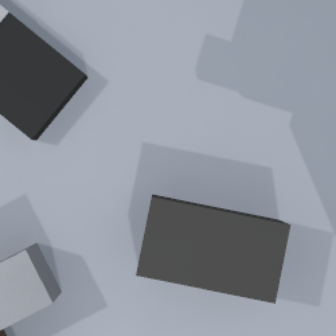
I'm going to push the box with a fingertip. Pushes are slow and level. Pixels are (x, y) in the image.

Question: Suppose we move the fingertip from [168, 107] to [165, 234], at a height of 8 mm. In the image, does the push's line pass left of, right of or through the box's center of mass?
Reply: Left of it

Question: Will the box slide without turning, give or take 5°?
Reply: No
